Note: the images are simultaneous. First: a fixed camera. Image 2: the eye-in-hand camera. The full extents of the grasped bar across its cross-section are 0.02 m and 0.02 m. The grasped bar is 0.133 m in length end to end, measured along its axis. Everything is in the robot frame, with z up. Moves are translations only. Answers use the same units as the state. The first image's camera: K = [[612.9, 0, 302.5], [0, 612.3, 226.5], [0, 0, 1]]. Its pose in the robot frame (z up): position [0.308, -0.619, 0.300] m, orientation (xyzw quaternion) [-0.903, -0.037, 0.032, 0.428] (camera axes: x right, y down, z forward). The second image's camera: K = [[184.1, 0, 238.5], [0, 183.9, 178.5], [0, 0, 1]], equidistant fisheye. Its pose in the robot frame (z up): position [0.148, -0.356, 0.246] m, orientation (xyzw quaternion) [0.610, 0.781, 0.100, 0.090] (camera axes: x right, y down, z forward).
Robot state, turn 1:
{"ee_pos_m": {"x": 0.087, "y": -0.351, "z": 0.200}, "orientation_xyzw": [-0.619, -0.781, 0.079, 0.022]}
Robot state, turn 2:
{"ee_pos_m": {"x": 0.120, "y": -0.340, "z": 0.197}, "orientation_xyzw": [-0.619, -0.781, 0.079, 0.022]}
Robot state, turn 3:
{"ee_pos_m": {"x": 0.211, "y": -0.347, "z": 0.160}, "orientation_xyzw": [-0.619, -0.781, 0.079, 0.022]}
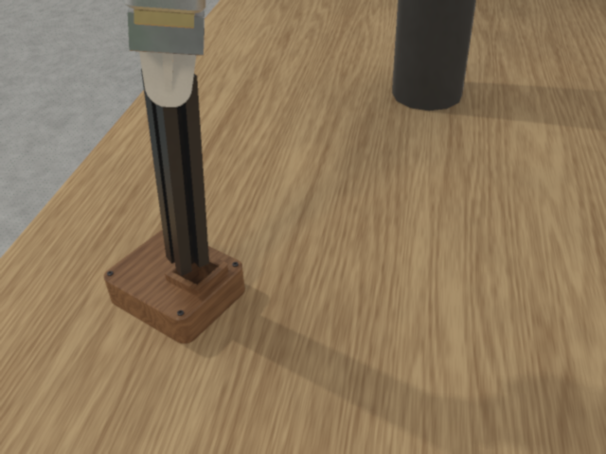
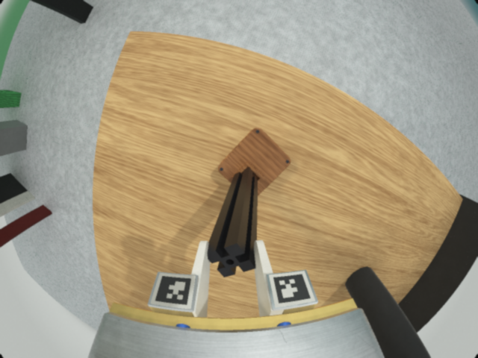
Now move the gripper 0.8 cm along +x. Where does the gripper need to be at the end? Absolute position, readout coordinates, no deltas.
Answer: {"x": 0.219, "y": -0.347, "z": 0.160}
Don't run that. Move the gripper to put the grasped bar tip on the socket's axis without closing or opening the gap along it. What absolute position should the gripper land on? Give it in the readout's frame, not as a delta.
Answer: {"x": 0.214, "y": -0.344, "z": 0.160}
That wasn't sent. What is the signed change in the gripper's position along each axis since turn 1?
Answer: {"x": 0.124, "y": 0.004, "z": -0.040}
